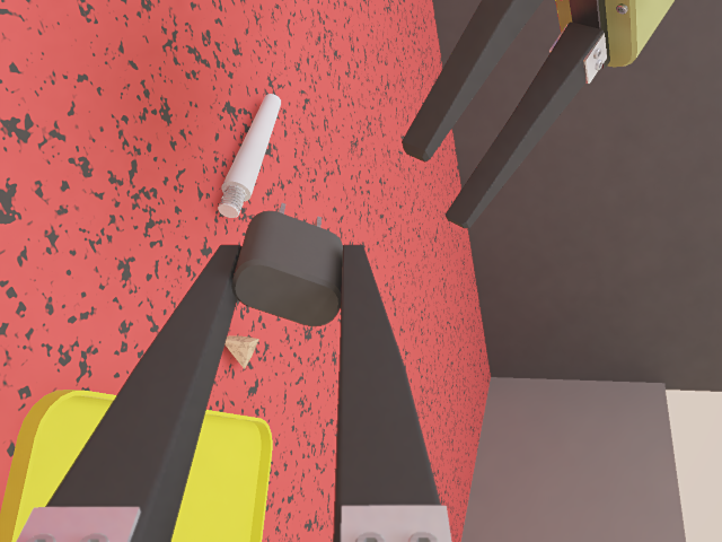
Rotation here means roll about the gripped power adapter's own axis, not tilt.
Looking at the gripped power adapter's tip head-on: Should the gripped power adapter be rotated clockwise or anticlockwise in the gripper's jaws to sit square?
Clockwise
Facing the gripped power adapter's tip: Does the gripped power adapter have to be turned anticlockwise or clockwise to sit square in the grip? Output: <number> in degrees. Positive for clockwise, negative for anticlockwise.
23
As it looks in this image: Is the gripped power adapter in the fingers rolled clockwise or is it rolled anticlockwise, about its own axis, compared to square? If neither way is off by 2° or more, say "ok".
Clockwise
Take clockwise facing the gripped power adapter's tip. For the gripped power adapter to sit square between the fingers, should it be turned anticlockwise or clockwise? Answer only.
Clockwise
